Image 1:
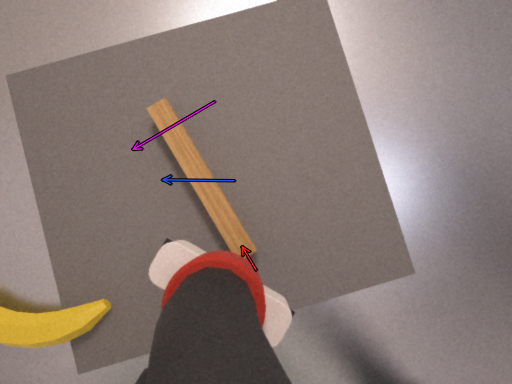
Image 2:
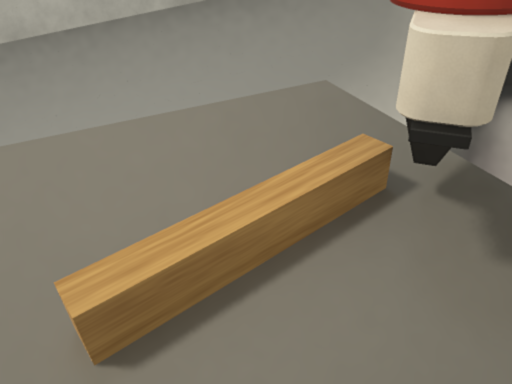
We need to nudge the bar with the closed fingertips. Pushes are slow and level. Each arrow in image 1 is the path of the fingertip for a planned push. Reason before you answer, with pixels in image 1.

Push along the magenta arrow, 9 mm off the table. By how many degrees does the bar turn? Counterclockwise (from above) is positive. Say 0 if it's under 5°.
Center of mass: (202, 180)
Path: (214, 101) to (133, 149)
Looking along the push, its line passes 70 mm right of the center of mass.
Pushing on the right turns it counterclockwise.
Answer: 34
